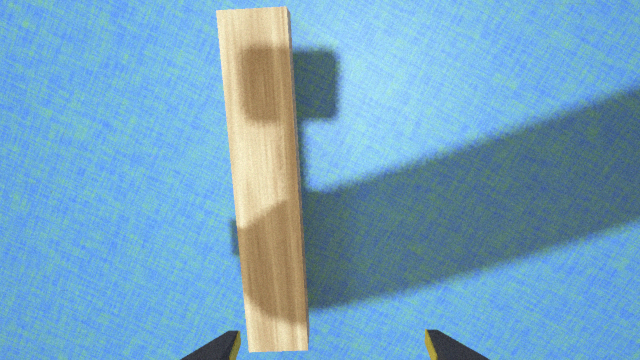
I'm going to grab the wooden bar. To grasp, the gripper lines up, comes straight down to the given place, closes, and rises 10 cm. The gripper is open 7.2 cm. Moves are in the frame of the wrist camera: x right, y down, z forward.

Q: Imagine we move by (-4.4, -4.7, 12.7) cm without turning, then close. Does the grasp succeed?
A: No

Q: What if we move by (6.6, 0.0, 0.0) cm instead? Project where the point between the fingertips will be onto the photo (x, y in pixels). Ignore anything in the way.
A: (500, 336)
